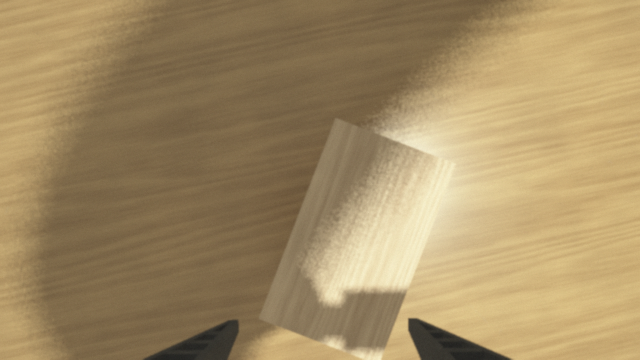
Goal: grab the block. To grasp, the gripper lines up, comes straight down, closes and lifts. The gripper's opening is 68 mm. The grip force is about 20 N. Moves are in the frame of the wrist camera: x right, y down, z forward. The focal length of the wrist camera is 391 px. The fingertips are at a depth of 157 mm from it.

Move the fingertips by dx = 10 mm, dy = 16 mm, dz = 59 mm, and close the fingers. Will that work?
No.
